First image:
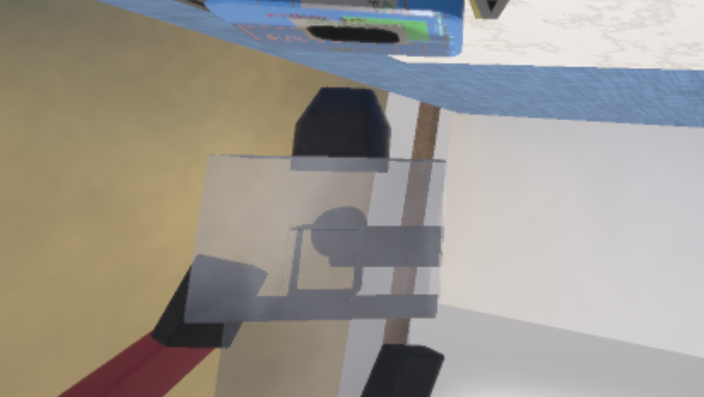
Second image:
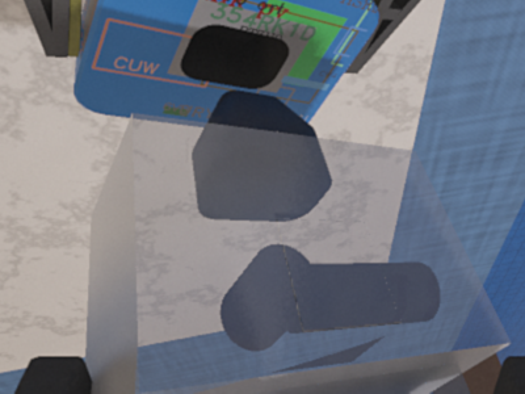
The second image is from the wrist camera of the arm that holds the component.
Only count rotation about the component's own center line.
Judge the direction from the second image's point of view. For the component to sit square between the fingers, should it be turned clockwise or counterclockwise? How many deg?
counterclockwise, 28°
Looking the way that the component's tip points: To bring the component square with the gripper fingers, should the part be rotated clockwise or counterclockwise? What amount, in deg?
counterclockwise, 28°
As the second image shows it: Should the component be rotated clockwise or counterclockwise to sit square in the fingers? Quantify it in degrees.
counterclockwise, 28°
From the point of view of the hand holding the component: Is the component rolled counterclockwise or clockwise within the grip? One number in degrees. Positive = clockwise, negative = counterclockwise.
28
